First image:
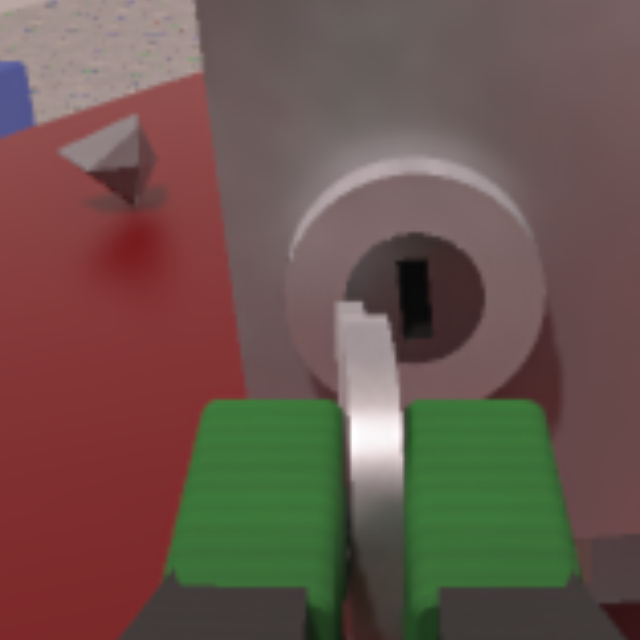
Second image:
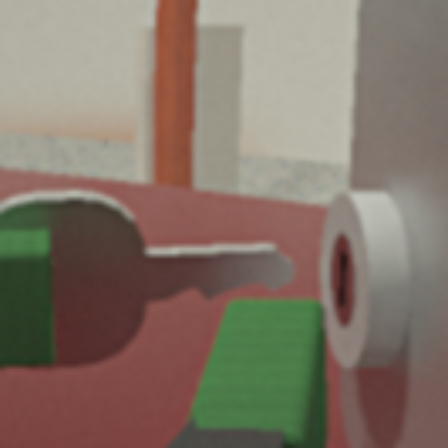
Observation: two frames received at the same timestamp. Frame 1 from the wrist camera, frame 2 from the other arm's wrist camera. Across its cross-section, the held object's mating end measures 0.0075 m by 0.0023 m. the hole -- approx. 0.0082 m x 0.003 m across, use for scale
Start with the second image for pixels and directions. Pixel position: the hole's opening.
(342, 280)
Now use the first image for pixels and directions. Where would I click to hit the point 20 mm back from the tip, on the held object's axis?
(358, 420)
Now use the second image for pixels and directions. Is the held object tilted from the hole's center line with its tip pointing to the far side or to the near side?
far side
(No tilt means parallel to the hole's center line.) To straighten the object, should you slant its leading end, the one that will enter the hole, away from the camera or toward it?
toward
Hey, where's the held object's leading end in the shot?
(291, 270)
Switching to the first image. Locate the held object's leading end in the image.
(348, 328)
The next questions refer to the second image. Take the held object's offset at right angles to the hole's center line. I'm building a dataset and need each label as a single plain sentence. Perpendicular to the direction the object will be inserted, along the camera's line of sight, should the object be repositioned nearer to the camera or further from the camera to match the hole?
It should be repositioned nearer to the camera.
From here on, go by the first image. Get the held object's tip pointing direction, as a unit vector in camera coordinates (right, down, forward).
[-0.05, -0.46, 0.89]
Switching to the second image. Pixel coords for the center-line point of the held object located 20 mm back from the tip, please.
(156, 276)
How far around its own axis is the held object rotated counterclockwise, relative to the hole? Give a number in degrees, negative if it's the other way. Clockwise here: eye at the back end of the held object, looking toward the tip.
-5
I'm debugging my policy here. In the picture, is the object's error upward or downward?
Upward
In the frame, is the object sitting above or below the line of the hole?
Above
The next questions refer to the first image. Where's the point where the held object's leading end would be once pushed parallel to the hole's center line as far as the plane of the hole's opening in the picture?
(349, 304)
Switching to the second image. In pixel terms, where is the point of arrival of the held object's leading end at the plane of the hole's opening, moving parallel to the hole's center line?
(331, 269)
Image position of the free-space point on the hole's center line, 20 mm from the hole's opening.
(202, 284)
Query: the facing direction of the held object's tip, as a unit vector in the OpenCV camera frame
[0.93, -0.07, 0.36]
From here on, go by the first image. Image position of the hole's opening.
(415, 299)
